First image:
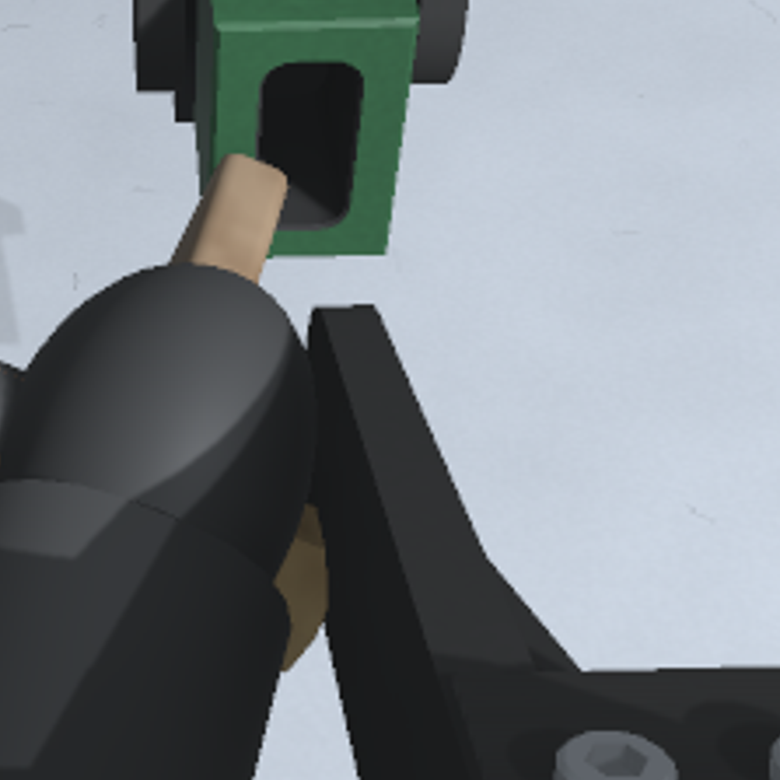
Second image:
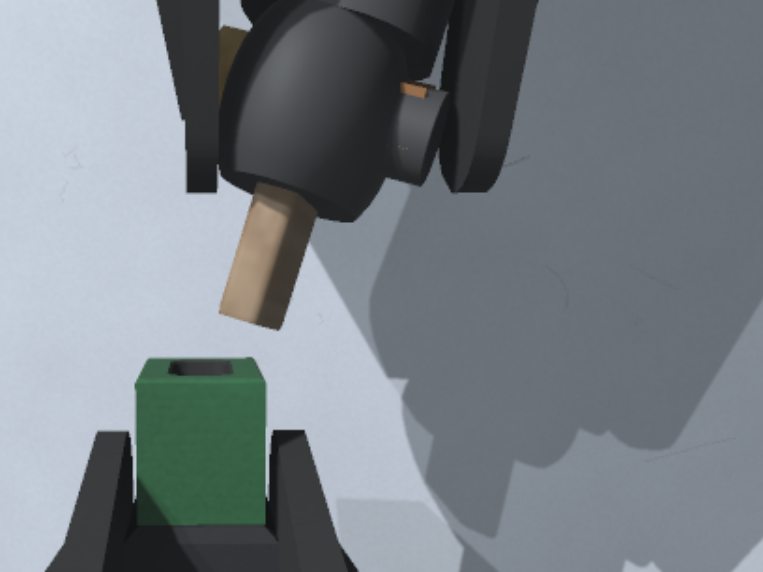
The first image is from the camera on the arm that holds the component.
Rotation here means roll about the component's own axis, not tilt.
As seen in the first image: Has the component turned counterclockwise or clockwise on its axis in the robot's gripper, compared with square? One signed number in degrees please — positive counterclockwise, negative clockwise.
-17

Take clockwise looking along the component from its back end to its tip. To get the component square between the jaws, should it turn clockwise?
no

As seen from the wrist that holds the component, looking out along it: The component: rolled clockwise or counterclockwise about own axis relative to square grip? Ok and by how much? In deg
17 deg clockwise
